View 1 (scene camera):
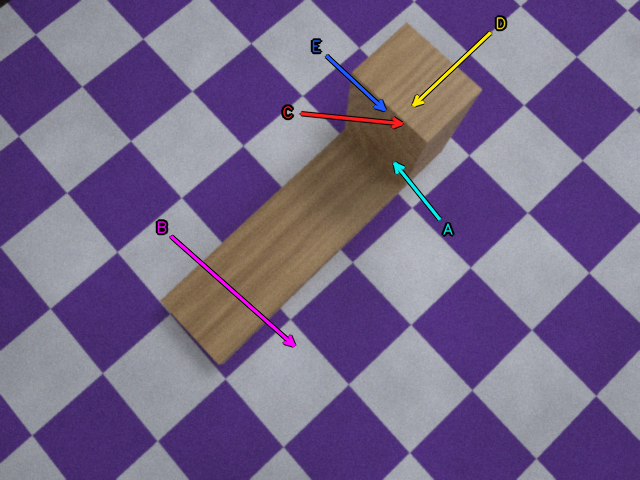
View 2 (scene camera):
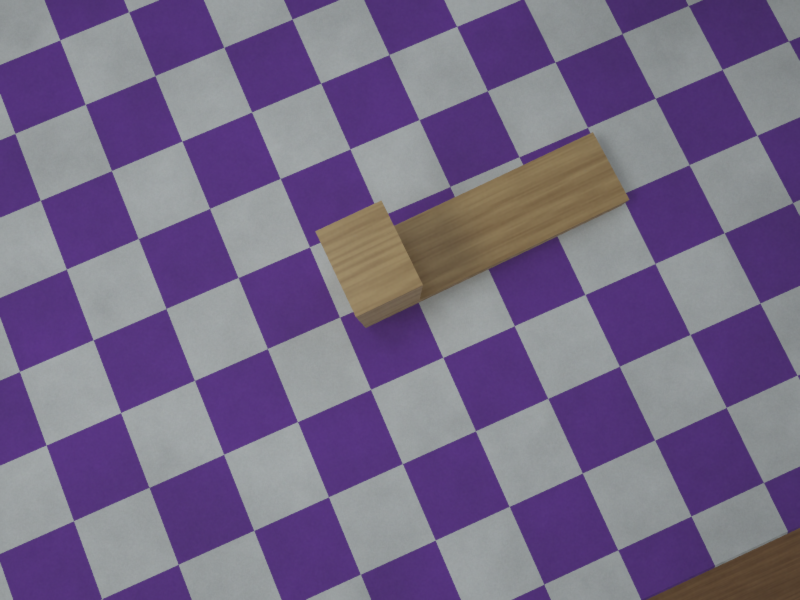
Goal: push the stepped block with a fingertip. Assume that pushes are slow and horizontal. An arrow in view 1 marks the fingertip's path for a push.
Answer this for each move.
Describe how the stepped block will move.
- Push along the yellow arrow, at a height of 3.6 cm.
It slides along with almost no turn.
